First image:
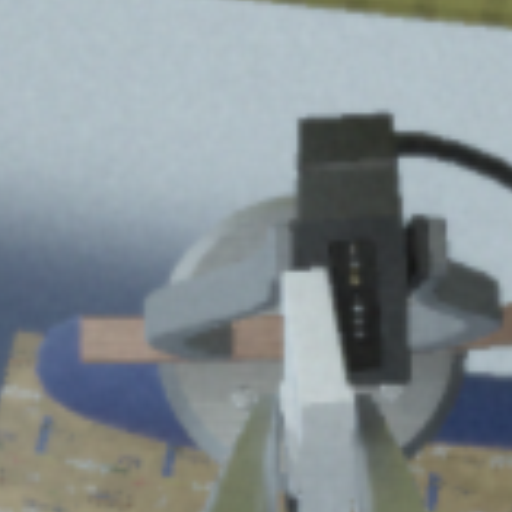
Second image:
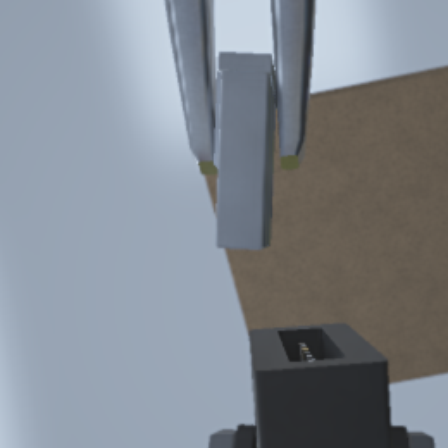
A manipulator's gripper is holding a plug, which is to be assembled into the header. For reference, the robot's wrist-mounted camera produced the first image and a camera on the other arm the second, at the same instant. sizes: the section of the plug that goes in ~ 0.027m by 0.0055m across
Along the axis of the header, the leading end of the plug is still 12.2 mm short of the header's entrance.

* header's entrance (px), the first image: (357, 309)
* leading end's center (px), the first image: (305, 341)
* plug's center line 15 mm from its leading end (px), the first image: (319, 430)
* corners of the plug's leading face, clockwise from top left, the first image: (281, 270), (326, 267), (326, 404), (286, 407)
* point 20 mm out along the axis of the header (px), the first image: (363, 419)
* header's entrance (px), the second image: (307, 342)
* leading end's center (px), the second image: (246, 247)
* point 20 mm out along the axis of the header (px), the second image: (297, 181)
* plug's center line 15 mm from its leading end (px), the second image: (250, 132)
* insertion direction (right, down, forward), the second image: [0.06, 0.99, 0.08]
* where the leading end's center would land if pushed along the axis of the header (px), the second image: (252, 338)
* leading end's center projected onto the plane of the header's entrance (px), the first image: (304, 276)
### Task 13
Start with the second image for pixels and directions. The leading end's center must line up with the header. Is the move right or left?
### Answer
right
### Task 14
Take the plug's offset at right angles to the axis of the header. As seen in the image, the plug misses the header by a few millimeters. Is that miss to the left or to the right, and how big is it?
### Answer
To the left, 7 mm
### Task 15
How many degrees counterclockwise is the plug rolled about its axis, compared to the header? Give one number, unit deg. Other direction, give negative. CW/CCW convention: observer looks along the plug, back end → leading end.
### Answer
-4.4
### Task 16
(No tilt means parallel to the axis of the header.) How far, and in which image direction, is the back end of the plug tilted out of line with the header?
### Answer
6.0° to the right
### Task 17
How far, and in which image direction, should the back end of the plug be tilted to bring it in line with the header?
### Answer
6.0° to the left
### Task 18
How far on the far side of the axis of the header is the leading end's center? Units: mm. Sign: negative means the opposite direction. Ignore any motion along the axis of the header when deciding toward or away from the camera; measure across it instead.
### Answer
+7
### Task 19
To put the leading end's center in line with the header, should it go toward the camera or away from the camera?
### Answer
toward
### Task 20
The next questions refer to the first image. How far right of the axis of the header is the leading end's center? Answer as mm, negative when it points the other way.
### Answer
-7
